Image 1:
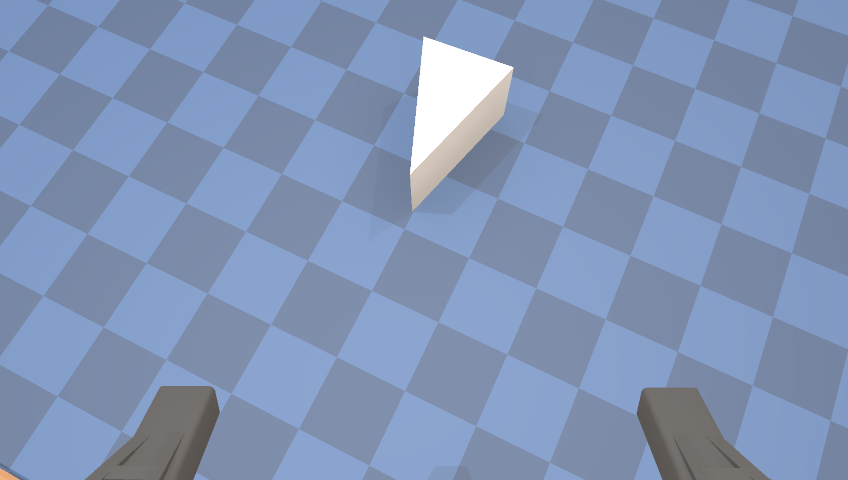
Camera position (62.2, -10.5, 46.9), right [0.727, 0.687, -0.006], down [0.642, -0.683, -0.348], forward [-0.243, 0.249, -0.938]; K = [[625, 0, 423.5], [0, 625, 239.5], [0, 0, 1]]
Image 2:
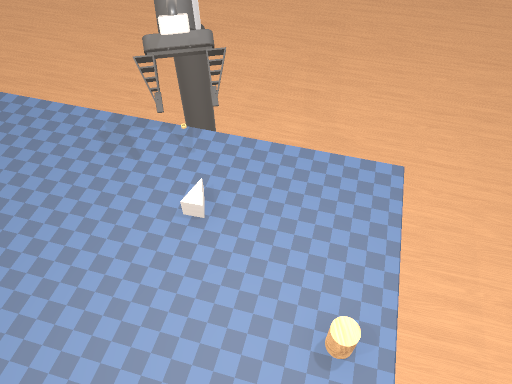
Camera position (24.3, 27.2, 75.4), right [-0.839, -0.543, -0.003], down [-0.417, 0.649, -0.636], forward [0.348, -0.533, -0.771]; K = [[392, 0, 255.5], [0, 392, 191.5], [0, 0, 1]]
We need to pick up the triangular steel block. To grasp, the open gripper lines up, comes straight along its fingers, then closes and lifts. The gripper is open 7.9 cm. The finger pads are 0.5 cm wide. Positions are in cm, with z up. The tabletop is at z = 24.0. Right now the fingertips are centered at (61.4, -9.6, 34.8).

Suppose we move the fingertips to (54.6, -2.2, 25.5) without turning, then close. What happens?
It's held firmly, and lifts cleanly.

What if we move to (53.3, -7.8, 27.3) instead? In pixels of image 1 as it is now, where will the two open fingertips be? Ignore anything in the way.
(174, 217) and (406, 218)

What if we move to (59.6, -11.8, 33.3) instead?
(105, 429) and (483, 430)

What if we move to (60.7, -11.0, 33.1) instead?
(172, 438) and (547, 439)

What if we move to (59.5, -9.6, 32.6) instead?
(195, 352) and (541, 353)
